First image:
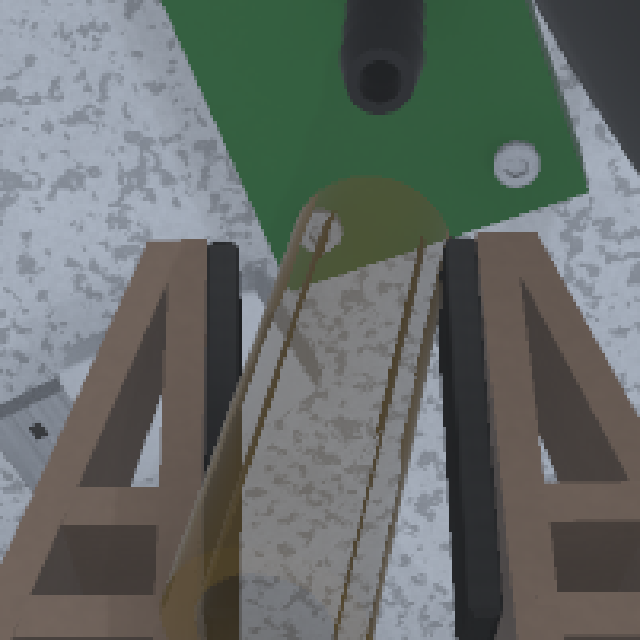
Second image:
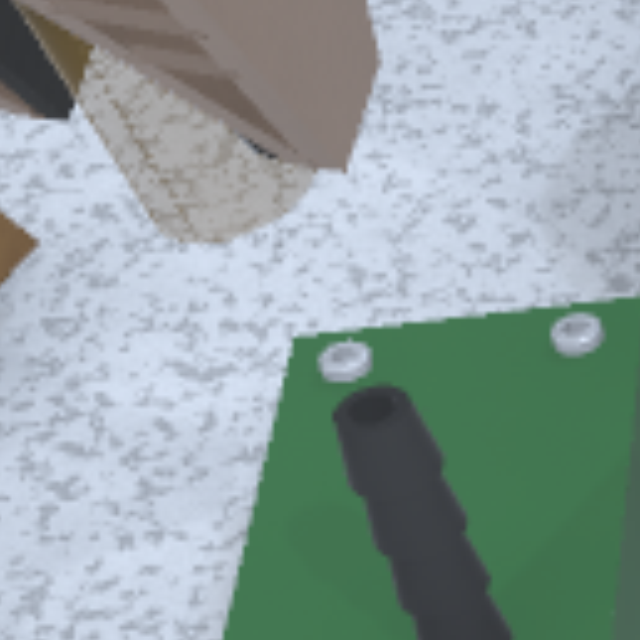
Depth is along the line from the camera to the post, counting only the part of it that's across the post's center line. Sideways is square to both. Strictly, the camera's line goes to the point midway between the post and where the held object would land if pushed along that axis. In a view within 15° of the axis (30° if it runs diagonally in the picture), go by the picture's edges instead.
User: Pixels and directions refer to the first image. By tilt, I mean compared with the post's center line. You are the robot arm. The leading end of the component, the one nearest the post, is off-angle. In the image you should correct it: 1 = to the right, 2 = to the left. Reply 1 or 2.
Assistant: 2

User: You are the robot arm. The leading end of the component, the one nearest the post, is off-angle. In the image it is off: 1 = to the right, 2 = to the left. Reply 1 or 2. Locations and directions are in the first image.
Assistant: 1

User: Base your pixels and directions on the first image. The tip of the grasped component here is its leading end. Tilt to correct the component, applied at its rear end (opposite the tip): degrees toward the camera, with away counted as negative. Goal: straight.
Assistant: 5°

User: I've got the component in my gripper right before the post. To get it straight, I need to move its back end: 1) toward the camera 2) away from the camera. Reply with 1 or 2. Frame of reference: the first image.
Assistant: 1

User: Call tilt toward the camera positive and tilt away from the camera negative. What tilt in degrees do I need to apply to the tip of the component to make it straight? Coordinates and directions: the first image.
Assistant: -5°

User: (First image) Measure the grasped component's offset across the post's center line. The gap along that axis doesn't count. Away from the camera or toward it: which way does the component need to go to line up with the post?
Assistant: toward

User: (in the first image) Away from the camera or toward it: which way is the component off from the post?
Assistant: away
